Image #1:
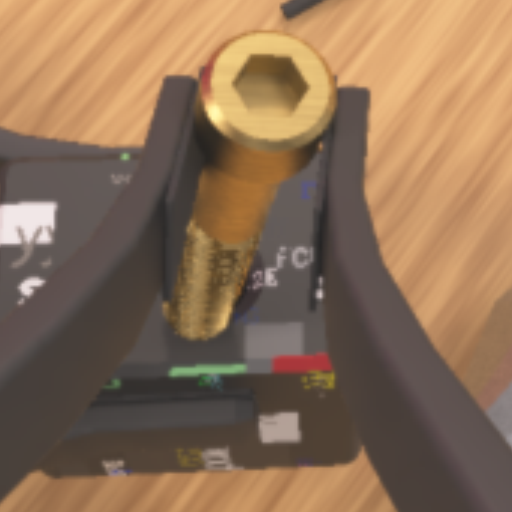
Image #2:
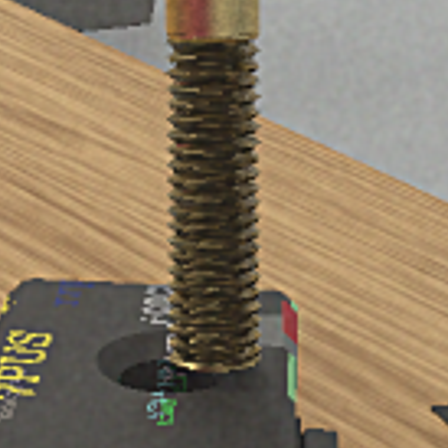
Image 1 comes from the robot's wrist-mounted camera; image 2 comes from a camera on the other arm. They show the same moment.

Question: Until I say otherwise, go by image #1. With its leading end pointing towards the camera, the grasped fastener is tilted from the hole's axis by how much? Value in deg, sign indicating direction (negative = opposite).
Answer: 1

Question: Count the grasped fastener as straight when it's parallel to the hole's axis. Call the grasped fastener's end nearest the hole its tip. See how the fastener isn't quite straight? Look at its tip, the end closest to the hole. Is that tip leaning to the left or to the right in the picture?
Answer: Left

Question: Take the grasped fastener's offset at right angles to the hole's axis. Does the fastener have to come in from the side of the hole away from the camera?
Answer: No

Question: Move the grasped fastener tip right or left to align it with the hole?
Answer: Right

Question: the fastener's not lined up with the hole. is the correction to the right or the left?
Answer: to the right
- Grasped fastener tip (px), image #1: (197, 307)
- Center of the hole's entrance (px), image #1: (211, 275)
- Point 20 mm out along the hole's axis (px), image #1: (200, 212)
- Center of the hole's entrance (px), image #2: (167, 360)
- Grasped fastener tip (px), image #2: (214, 361)
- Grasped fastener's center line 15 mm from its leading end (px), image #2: (213, 187)
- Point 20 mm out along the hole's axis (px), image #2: (174, 140)
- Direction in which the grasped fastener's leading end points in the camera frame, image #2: [-0.01, 0.99, 0.16]
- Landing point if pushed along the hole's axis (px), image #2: (214, 370)
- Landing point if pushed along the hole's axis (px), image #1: (198, 310)

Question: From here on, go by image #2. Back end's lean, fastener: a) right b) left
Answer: b

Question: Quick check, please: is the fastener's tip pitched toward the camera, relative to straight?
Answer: Yes
